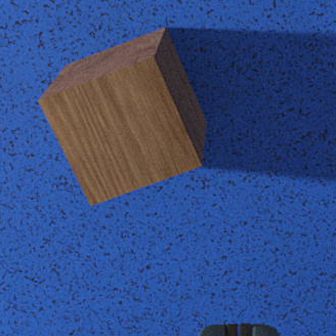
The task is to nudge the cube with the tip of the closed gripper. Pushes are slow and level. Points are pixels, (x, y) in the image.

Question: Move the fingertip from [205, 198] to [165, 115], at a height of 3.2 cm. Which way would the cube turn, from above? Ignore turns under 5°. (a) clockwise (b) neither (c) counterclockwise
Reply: c
